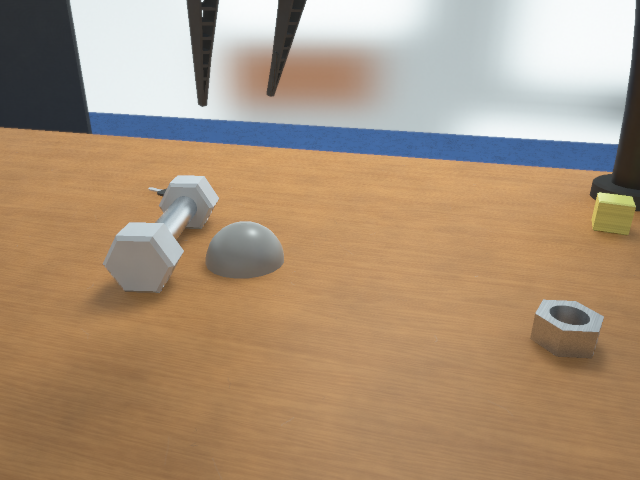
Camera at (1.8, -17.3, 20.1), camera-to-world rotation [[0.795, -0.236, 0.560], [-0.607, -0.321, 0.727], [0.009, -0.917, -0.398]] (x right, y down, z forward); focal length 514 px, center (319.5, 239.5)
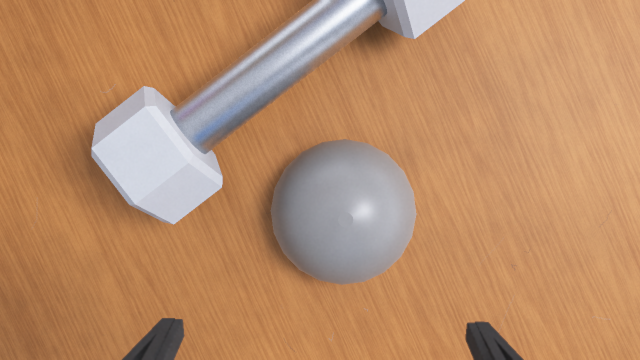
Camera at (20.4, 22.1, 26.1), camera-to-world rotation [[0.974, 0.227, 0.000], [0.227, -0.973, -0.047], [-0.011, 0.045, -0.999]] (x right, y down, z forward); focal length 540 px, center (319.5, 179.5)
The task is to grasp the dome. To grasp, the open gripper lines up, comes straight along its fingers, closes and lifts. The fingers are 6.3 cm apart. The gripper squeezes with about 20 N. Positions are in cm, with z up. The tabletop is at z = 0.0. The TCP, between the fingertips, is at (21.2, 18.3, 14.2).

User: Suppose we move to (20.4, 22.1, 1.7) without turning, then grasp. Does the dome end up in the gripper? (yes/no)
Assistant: no

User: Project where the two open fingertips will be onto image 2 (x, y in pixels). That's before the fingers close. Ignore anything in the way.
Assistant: (257, 153) and (397, 154)

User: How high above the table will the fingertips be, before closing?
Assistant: 1.7 cm
